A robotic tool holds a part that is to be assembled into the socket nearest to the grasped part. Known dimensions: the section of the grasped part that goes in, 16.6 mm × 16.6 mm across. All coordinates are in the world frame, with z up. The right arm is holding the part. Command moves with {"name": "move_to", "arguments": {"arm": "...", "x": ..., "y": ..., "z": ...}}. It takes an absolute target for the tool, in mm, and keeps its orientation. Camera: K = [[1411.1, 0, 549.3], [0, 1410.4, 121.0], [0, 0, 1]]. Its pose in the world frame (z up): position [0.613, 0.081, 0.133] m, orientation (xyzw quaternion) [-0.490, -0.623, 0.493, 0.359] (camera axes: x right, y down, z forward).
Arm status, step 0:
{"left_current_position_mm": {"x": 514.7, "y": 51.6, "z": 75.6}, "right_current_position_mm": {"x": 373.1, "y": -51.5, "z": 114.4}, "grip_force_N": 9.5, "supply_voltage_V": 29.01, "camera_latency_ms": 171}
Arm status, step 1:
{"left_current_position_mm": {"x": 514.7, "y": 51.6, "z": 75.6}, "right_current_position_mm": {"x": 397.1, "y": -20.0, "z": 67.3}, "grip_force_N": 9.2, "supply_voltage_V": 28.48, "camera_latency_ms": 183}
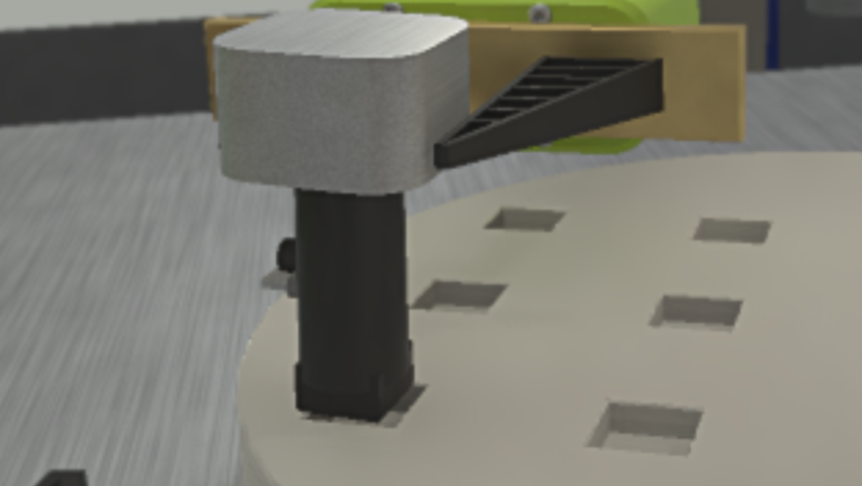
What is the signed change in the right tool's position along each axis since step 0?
{"x": 24.0, "y": 31.5, "z": -47.1}
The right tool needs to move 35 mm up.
{"name": "move_to", "arguments": {"arm": "right", "x": 397.1, "y": -20.0, "z": 102.3}}
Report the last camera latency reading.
183 ms
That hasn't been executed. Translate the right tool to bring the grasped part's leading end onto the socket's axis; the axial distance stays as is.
{"name": "move_to", "arguments": {"arm": "right", "x": 395.8, "y": -18.5, "z": 67.3}}
